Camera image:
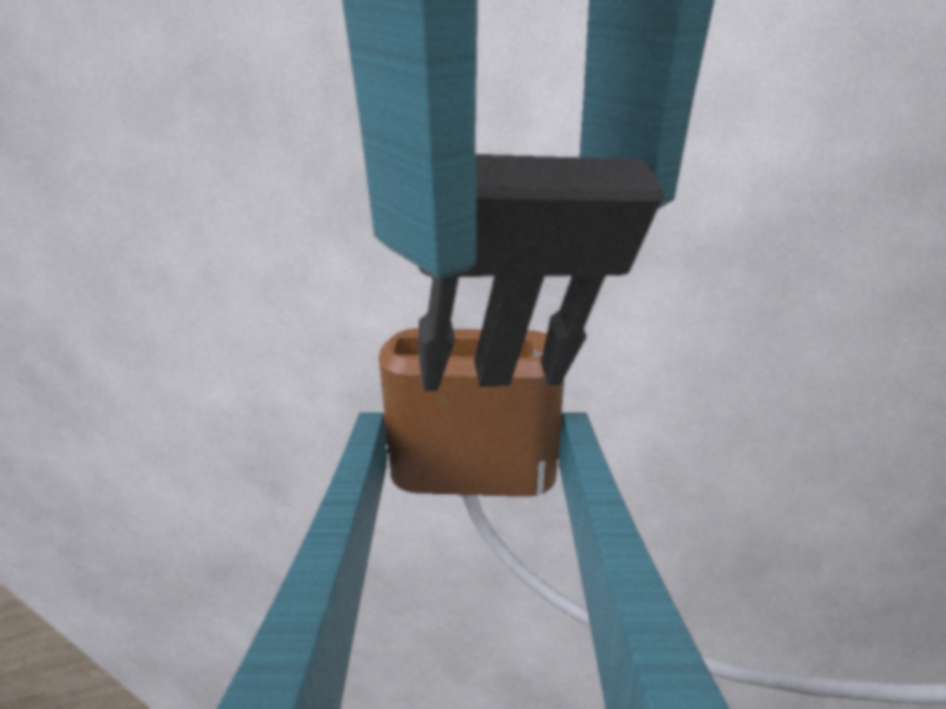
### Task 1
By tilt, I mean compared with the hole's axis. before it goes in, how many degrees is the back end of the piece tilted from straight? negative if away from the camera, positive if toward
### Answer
+17.7°
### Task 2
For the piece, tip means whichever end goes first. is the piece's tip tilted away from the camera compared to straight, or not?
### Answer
yes
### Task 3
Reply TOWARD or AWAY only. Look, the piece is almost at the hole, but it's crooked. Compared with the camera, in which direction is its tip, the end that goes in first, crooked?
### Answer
AWAY
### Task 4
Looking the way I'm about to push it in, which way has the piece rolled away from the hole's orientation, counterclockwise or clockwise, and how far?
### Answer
Counterclockwise, 13.8°.
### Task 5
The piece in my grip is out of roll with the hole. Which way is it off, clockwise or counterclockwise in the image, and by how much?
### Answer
Counterclockwise, by 13.8°.
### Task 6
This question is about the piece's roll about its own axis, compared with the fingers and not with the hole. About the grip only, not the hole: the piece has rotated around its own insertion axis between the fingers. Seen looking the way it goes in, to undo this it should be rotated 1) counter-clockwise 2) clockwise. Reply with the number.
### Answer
1
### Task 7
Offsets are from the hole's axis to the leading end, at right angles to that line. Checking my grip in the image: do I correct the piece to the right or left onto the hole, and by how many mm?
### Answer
Left, 5.3 mm
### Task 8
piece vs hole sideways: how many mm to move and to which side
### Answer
5.3 mm, left
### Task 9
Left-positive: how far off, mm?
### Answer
-5.3 mm
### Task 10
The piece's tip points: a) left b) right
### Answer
a
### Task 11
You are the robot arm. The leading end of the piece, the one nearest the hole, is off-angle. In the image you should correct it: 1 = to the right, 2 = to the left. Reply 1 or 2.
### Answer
1
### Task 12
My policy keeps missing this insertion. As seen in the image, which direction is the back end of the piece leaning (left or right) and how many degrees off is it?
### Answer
Right, 9.0 degrees
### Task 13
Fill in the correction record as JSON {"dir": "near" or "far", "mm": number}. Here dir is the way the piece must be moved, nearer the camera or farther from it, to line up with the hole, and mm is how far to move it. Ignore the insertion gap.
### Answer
{"dir": "far", "mm": 20.7}
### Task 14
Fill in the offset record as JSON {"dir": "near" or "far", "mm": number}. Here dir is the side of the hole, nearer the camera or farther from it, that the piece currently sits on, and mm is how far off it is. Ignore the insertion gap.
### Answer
{"dir": "near", "mm": 20.7}
